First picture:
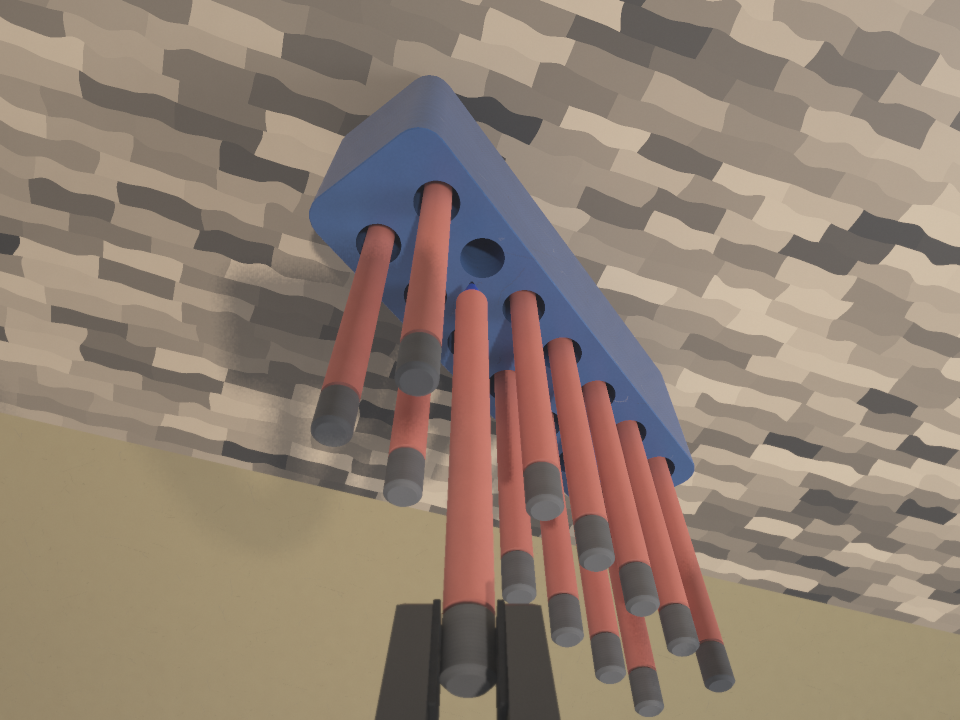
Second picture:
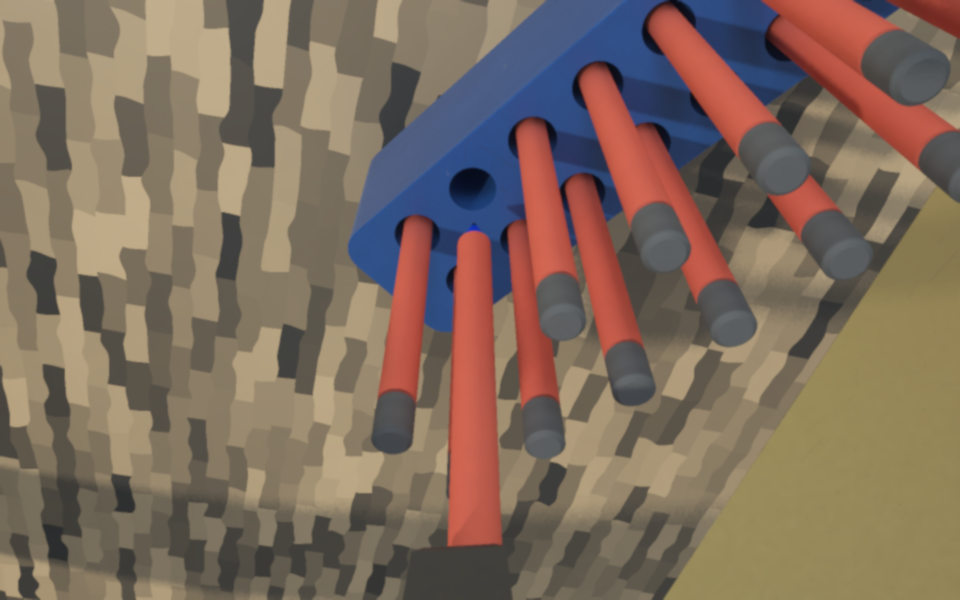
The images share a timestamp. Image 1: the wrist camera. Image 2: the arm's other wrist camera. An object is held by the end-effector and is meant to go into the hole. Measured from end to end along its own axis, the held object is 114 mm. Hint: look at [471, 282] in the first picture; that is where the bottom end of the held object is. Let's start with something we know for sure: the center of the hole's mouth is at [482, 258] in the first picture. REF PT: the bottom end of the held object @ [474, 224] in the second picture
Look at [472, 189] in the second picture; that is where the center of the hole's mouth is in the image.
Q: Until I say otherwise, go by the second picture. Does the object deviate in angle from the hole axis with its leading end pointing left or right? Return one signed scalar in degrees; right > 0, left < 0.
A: 0.0
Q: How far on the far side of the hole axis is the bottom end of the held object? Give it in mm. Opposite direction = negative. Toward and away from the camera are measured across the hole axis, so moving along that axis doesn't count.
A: 3.0
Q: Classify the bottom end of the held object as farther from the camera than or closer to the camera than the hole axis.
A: Farther
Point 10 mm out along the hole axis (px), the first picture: [482, 275]
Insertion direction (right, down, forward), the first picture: [-0.01, -0.57, 0.82]
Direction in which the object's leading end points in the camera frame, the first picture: [-0.01, -0.57, 0.82]
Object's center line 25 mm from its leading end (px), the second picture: [474, 276]
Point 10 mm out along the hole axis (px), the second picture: [472, 206]
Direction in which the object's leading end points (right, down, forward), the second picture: [-0.01, -0.57, 0.82]
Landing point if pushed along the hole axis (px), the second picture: [474, 199]
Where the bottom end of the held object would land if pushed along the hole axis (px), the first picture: [472, 258]
